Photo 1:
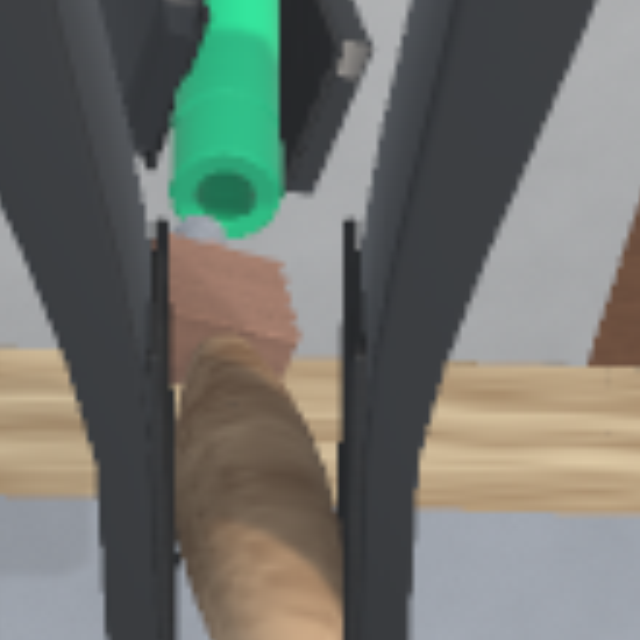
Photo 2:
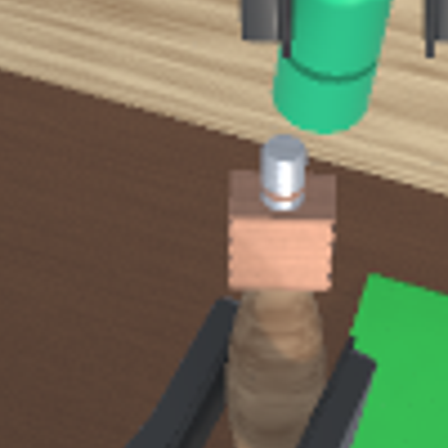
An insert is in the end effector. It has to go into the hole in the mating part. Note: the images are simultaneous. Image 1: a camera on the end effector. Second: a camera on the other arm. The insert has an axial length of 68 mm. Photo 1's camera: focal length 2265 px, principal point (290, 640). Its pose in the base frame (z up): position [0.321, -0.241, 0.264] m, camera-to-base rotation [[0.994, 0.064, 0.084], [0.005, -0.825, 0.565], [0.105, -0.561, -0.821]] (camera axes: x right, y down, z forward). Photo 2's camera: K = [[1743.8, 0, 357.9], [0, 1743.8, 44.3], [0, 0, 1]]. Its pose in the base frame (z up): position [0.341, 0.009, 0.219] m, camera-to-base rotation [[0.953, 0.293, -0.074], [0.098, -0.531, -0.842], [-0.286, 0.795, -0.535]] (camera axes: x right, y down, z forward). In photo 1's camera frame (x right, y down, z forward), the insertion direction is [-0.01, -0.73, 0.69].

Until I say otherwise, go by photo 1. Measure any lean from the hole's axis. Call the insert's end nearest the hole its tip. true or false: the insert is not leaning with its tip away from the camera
false

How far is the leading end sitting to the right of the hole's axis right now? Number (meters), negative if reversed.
-0.0020

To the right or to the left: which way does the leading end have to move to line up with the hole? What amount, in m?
0.0020 m right

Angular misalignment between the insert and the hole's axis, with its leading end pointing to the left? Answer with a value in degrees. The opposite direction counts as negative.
7
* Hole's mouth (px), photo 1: (225, 197)
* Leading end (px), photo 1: (197, 235)
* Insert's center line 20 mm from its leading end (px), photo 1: (230, 396)
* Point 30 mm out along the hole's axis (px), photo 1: (221, 471)
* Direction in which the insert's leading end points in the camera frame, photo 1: [-0.14, -0.66, 0.74]
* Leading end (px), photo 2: (284, 148)
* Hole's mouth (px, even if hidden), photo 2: (319, 98)
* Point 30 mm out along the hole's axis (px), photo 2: (281, 290)
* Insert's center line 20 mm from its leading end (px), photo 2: (278, 297)
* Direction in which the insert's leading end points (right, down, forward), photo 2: [0.06, -0.75, -0.66]
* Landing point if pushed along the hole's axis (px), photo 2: (292, 101)
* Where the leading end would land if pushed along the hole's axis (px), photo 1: (199, 181)

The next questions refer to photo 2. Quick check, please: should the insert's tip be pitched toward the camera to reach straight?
Yes

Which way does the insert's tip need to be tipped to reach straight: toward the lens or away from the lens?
Toward the lens, by 7°.
